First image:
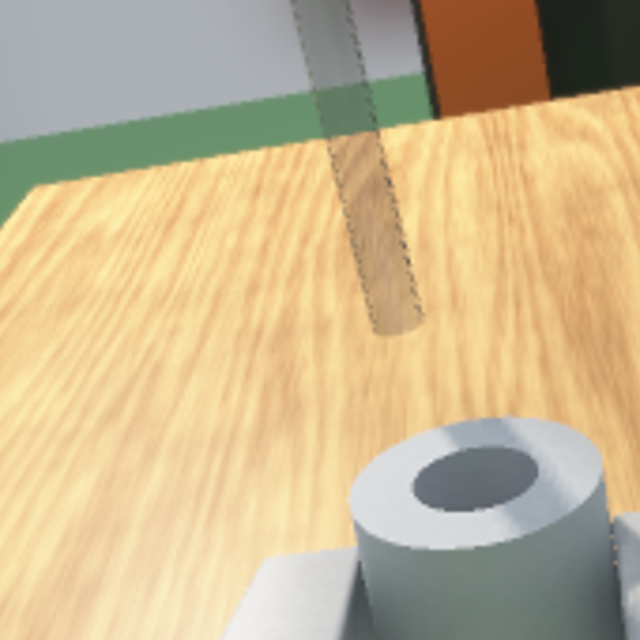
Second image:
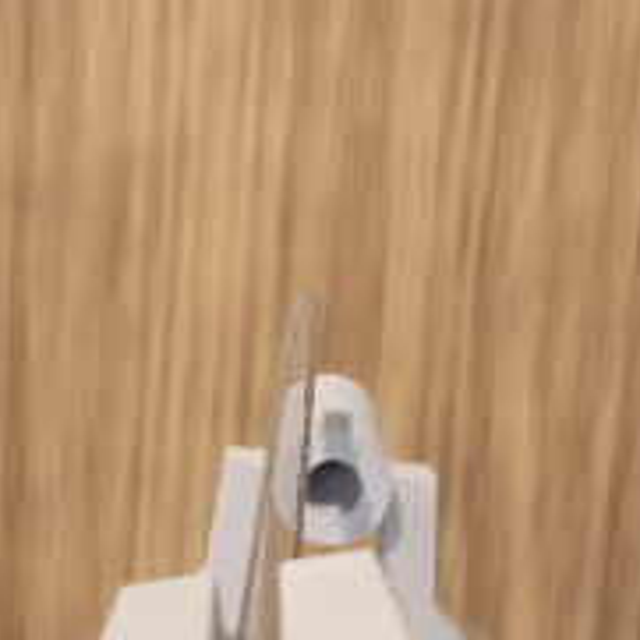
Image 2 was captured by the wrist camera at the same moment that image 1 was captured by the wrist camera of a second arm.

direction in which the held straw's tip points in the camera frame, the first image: [0.19, 0.91, 0.37]
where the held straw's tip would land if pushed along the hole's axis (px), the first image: (399, 331)
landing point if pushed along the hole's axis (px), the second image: (305, 306)
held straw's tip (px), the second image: (305, 307)
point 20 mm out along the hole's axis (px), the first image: (438, 262)
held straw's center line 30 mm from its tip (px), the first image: (332, 54)
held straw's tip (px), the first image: (398, 324)
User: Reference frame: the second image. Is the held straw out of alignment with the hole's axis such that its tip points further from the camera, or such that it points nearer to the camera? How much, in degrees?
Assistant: nearer, 1°
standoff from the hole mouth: 0.9 mm
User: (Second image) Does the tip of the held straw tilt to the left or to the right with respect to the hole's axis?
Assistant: right
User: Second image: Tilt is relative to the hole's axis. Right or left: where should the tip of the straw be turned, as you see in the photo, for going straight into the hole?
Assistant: left
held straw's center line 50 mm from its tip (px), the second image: (294, 397)
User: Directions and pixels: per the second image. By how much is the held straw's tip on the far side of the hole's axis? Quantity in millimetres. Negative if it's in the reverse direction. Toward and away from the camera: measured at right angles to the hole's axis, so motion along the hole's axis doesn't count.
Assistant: -34.5
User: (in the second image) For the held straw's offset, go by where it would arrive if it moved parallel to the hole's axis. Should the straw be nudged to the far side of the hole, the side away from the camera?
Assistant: Yes
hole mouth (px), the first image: (475, 478)
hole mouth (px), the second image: (332, 488)
